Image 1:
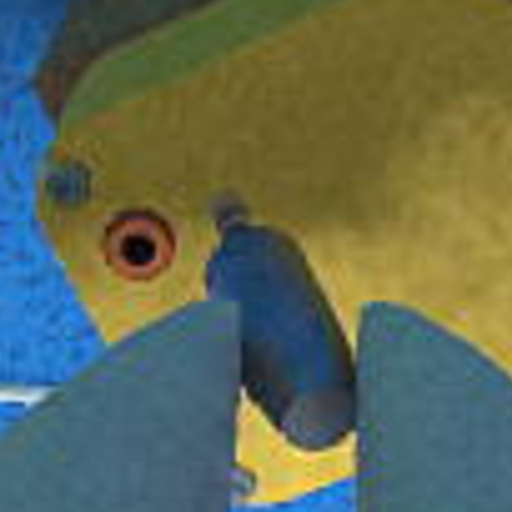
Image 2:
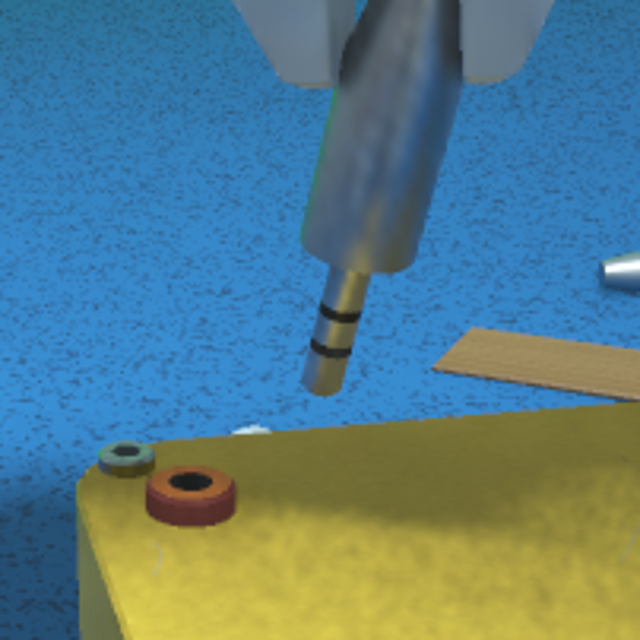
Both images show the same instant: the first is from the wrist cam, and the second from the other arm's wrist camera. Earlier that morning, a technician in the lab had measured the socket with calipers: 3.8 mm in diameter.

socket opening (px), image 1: [137, 250]
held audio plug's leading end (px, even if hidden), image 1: [225, 203]
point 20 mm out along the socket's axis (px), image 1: [121, 332]
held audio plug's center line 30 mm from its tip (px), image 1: [297, 367]
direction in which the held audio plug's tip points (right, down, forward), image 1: [-0.20, -0.30, 0.94]
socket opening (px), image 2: [190, 482]
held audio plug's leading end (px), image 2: [319, 389]
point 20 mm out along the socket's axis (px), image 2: [189, 263]
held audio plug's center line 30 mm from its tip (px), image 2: [404, 64]
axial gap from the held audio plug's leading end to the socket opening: 6.4 mm
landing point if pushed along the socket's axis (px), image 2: [318, 456]
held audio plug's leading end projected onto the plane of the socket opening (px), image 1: [225, 182]
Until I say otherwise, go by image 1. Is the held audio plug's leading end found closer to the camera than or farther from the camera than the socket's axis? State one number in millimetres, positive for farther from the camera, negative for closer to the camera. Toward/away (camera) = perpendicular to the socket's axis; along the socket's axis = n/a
-9.0
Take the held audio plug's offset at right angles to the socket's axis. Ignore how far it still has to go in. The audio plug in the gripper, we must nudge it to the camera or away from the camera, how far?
Away from the camera, 9.0 mm.
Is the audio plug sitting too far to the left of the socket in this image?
No
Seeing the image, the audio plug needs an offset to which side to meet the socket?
The left
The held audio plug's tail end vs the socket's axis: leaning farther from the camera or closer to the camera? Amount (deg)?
farther, 5°
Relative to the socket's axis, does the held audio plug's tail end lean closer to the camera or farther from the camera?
farther
